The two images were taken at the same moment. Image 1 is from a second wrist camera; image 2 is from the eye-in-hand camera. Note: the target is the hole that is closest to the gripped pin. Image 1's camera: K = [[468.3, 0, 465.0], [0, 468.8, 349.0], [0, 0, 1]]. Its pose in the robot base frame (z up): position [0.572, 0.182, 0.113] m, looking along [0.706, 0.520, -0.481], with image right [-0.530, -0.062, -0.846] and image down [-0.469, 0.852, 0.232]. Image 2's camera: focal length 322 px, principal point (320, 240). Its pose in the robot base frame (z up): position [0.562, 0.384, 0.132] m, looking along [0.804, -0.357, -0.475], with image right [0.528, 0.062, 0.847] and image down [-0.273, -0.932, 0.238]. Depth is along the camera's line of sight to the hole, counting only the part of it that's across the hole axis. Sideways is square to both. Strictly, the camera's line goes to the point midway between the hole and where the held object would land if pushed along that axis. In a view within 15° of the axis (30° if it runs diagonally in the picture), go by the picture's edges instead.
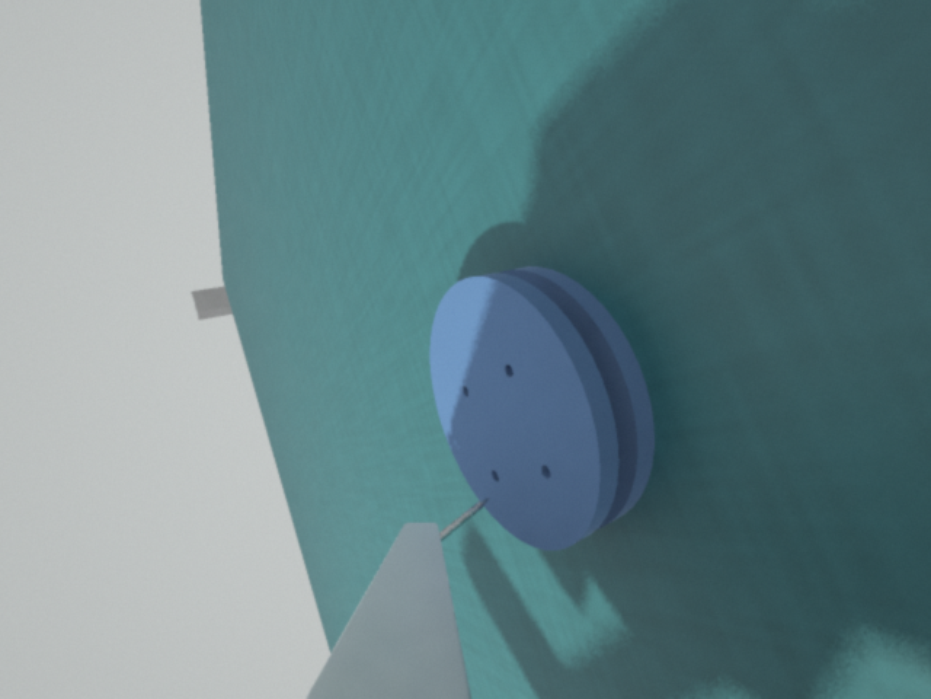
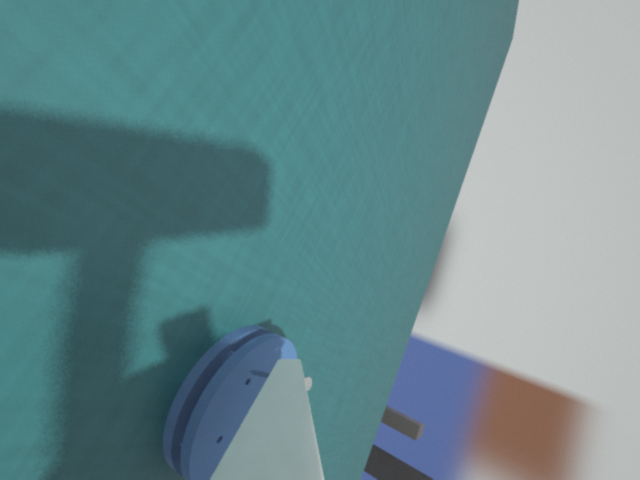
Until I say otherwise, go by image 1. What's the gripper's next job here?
Tilt the gripped pin's rear end 13 deg toward the top of the picture and 16 deg nearer to the camera, pivoting on its tip. Shift the gripped pin 4.5 mm toward the top of the picture and 5.4 mm nearer to the camera. Then push it straight in.
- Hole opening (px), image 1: (494, 476)
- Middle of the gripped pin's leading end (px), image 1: (488, 498)
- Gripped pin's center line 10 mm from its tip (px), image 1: (459, 521)
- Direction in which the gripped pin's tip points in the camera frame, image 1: [0.79, -0.54, 0.29]
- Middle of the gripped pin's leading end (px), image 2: (249, 371)
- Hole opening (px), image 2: (248, 381)
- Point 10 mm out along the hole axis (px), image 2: (266, 392)
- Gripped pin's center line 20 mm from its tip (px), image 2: (284, 378)
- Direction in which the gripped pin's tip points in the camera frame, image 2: [-0.80, 0.10, 0.60]
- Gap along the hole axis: 1.6 mm
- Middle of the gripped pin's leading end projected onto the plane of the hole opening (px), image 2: (247, 369)
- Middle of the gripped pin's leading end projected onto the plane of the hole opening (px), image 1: (493, 495)
